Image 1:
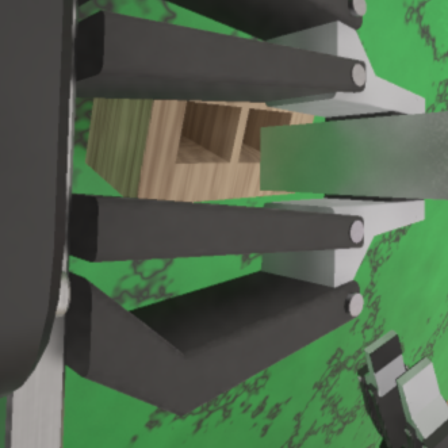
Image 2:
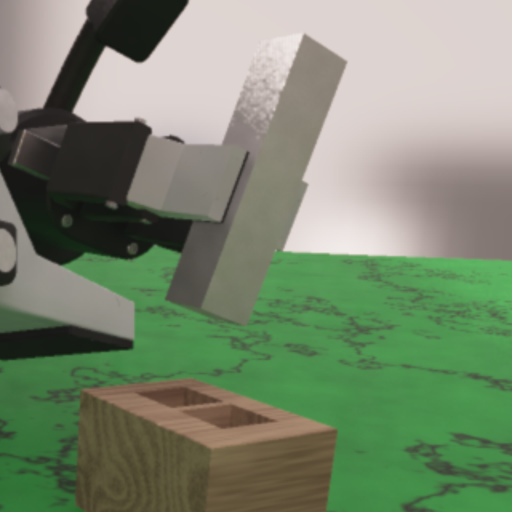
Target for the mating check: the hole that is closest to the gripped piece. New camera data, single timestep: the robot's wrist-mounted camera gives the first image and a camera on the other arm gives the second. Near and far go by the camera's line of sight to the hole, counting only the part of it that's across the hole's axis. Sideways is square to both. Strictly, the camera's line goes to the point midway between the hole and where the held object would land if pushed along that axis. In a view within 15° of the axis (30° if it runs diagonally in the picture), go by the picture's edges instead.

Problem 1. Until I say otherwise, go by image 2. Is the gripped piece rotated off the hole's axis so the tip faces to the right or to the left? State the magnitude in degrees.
15° left

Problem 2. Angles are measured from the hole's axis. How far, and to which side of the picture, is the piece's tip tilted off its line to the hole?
15° to the left

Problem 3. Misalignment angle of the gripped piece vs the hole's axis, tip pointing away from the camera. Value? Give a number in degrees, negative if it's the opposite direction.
-13

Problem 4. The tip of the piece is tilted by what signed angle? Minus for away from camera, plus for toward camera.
+13°

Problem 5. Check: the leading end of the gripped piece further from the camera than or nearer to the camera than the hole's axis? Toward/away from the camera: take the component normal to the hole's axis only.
nearer

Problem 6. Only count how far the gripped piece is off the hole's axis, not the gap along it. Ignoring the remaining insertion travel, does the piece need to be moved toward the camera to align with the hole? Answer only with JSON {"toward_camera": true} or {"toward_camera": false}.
{"toward_camera": false}
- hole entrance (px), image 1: [210, 134]
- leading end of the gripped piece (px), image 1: [283, 159]
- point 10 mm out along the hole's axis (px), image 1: [225, 142]
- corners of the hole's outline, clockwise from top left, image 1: [186, 100], [242, 107], [230, 163], [175, 163]
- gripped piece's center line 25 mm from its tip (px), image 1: [340, 159]
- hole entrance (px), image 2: [178, 397]
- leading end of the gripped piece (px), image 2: [204, 313]
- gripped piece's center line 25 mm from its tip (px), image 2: [231, 240]
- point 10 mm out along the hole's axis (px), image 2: [180, 369]
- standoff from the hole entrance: 3.10 cm
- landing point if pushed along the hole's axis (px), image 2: [196, 402]
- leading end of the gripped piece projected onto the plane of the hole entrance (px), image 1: [231, 132]
